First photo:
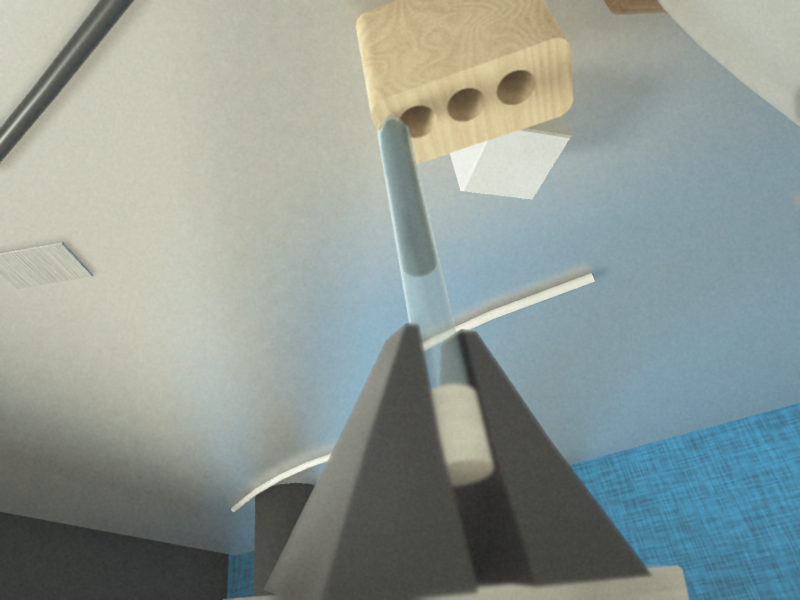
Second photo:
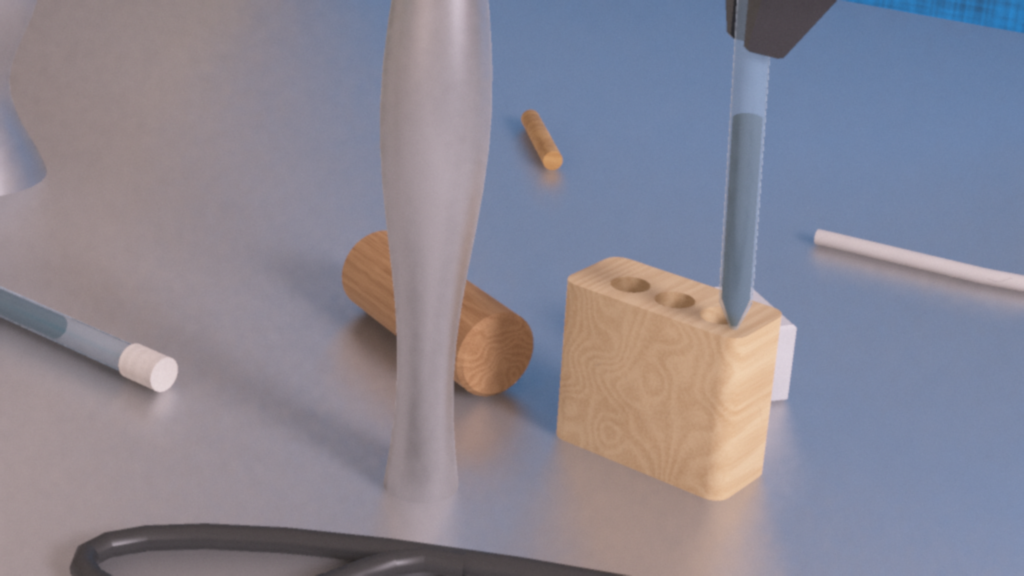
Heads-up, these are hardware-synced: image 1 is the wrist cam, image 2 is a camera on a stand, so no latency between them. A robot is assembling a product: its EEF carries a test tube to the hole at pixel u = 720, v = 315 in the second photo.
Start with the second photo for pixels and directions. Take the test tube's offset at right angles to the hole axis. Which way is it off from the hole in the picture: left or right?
Right

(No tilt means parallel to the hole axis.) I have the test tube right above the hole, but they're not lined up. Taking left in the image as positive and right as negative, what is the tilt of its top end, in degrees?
2.4°

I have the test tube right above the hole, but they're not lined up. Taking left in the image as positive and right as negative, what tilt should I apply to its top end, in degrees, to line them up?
-2.4°

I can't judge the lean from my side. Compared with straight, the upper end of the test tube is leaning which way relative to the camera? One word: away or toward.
toward

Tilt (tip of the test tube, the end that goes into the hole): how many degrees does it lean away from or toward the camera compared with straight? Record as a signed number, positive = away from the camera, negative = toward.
3.3°

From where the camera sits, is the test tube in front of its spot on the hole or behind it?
in front

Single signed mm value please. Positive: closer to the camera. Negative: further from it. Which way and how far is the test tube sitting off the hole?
7
